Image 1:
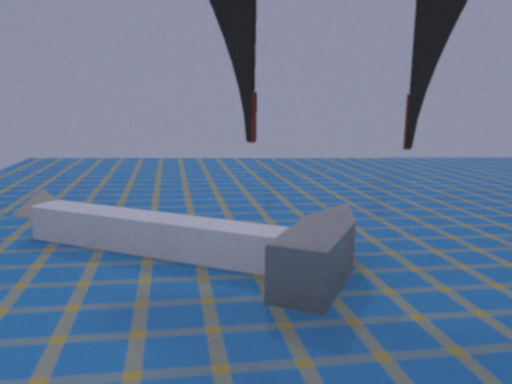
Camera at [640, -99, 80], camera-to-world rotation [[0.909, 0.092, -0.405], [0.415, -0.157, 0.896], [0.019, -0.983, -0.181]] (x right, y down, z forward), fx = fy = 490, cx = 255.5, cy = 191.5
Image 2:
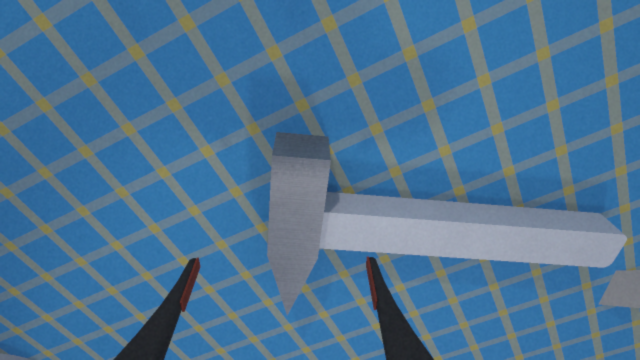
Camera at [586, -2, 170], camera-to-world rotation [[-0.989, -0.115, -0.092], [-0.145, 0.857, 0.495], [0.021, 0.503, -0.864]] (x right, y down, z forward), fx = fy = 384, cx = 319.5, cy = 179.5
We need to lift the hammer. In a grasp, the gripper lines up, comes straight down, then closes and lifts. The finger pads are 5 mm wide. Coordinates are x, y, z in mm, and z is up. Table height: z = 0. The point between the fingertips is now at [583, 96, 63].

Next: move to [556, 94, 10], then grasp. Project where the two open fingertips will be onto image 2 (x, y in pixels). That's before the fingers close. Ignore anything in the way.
[283, 190] and [407, 190]

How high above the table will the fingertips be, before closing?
10 mm

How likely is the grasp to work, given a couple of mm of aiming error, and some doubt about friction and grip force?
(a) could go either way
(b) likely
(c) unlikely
c

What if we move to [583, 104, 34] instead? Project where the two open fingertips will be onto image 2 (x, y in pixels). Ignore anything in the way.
[216, 230] and [354, 230]

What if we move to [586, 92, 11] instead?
[220, 180] and [348, 180]

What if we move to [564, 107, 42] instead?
[256, 251] and [396, 251]

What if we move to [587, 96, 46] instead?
[201, 232] and [352, 231]

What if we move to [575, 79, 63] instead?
[224, 228] and [399, 227]

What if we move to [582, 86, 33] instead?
[220, 196] and [364, 196]

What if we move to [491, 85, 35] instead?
[430, 219] and [567, 218]
